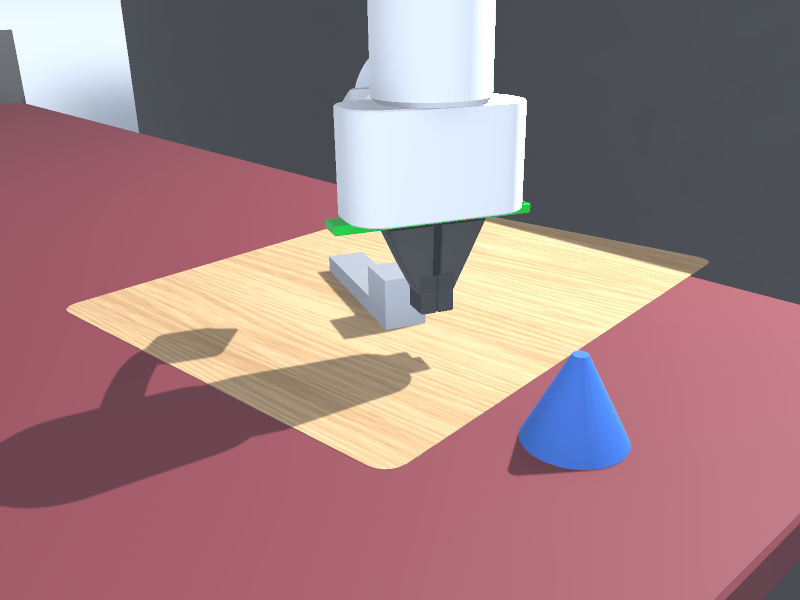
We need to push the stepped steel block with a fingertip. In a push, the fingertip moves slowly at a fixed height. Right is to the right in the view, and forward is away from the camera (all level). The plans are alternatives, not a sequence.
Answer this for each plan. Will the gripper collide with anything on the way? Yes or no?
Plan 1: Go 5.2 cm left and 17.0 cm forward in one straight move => Yes
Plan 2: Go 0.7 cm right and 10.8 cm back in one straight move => No
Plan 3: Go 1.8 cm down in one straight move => No
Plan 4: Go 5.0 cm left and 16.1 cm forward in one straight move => Yes
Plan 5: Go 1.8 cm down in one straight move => No
